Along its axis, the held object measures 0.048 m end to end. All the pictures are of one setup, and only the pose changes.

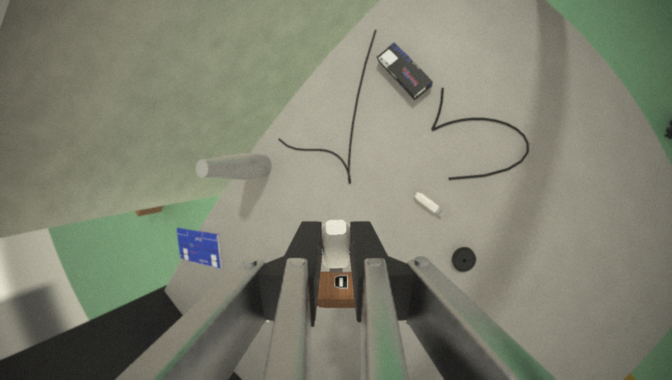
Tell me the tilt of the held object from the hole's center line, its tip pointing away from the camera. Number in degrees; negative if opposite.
0

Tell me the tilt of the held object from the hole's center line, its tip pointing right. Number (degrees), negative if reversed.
0

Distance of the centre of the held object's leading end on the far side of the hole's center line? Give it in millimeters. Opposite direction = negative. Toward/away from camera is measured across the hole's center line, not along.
-0.2

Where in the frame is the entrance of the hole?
[341, 281]

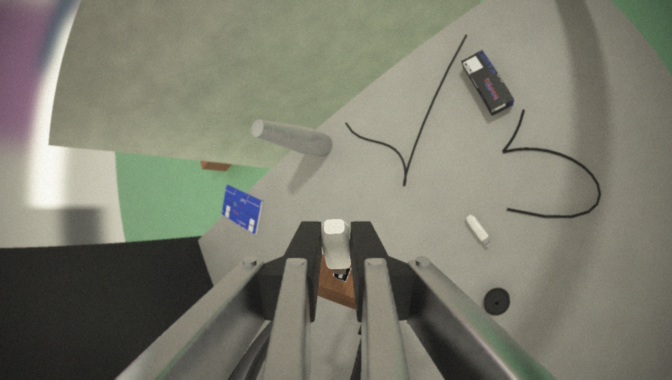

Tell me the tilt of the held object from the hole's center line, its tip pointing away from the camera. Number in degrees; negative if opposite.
-1

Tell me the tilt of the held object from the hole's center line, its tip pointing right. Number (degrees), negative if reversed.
+2

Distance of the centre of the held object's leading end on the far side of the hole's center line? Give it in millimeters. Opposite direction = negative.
+1.0

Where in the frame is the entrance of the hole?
[341, 272]

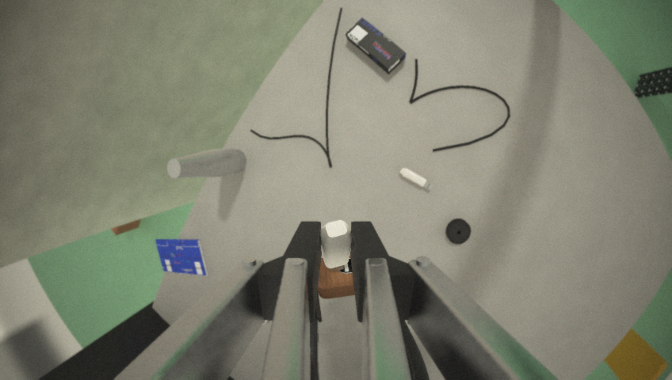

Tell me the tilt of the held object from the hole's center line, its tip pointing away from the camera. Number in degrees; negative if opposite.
+1

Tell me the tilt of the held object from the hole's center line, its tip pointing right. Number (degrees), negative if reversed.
0

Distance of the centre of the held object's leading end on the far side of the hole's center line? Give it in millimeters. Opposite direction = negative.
-1.2

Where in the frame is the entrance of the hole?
[346, 266]

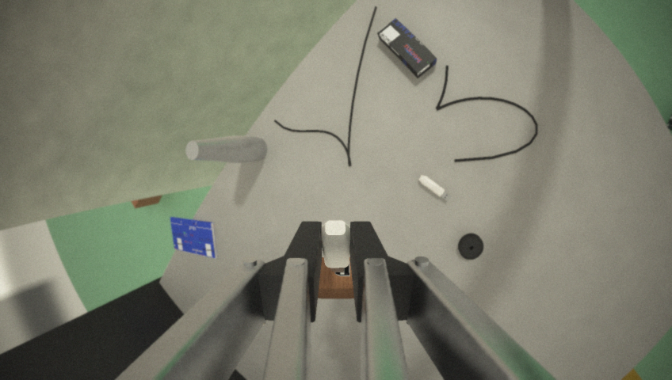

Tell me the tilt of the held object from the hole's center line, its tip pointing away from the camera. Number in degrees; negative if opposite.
-1

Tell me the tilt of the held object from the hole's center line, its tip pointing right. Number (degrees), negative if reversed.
+1

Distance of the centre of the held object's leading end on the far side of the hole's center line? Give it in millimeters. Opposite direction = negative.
+0.7

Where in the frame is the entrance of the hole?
[342, 268]

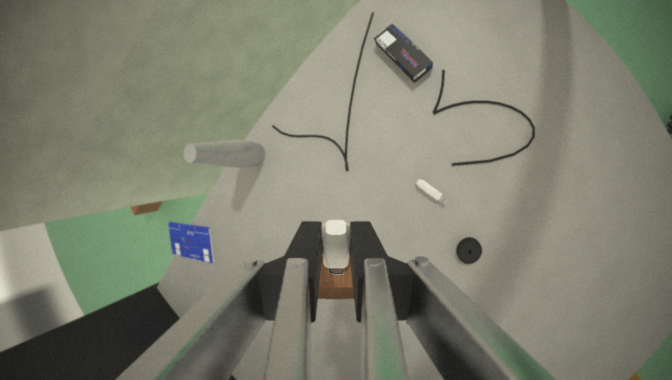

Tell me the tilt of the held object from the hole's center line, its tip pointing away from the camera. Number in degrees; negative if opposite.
0

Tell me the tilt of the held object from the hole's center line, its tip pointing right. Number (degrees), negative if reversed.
0

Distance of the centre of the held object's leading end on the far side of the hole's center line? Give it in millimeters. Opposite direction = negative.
0.0

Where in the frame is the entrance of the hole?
[335, 267]

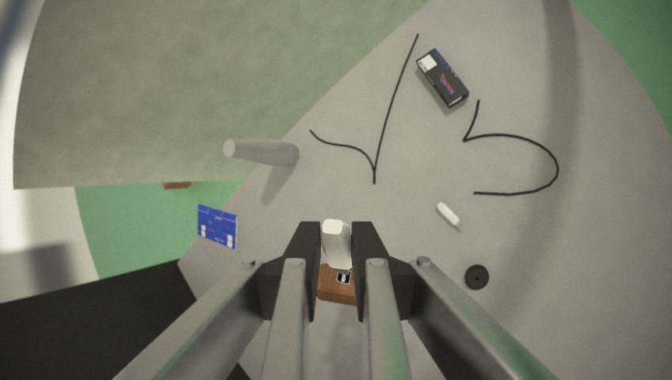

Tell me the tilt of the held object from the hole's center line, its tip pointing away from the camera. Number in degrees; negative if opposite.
-1

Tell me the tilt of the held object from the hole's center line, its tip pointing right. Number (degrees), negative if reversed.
+7

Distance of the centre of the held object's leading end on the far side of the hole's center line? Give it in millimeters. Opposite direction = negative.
-3.2

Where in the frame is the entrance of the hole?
[343, 276]
